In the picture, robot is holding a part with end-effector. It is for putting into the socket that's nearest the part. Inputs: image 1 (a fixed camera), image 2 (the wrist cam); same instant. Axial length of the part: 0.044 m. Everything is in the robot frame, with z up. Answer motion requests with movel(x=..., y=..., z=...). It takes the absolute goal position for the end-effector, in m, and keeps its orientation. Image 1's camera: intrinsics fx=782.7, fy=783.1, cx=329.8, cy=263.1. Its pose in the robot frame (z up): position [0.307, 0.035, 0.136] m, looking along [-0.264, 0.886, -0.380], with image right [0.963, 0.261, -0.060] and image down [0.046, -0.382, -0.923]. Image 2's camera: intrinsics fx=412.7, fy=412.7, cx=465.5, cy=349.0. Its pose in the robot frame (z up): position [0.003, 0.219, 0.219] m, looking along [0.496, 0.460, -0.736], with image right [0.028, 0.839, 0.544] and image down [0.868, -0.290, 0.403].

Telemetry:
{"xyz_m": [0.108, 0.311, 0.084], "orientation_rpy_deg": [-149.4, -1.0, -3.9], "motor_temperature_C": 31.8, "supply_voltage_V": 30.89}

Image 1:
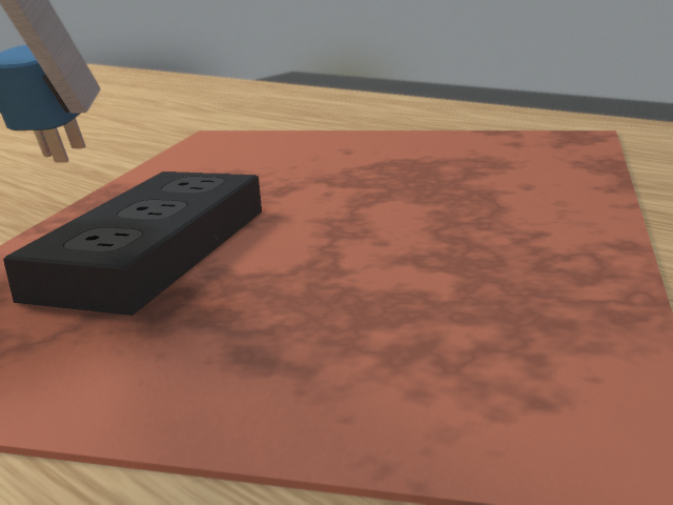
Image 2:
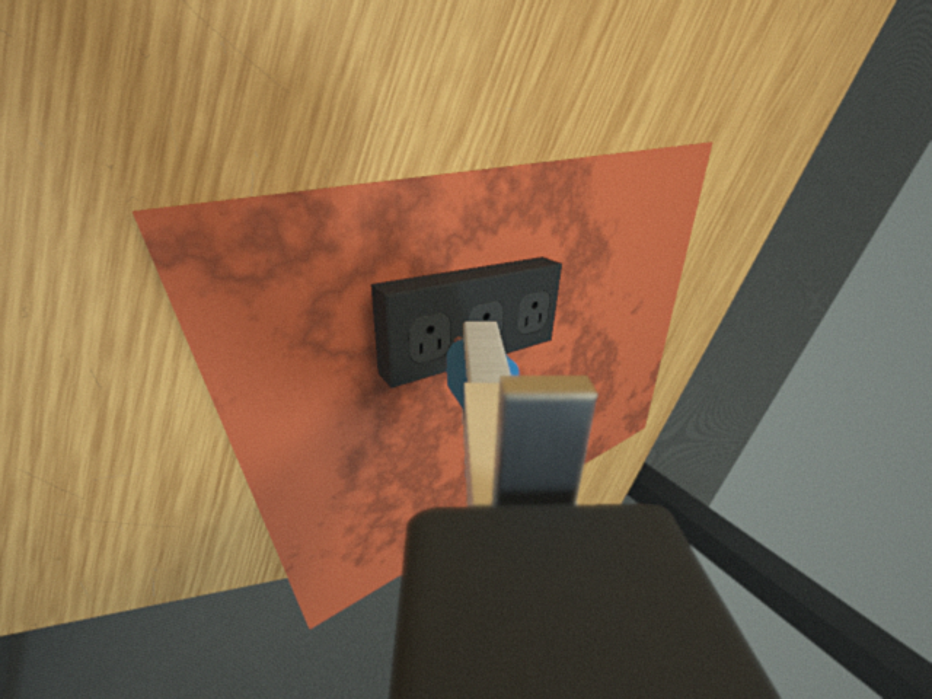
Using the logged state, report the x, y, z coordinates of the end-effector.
[0.108, 0.311, 0.084]
